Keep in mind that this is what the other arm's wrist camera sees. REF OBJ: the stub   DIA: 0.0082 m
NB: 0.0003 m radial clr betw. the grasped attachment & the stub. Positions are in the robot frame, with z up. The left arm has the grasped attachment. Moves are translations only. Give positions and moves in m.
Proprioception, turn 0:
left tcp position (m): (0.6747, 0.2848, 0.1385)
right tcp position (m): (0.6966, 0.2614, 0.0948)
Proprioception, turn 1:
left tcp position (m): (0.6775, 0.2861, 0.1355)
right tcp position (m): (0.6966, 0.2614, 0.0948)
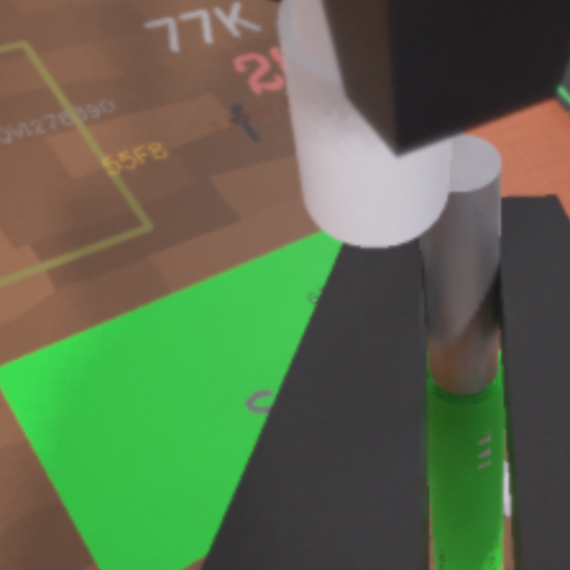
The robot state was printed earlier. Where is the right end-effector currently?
(0.6966, 0.2614, 0.0948)

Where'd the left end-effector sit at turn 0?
(0.6747, 0.2848, 0.1385)
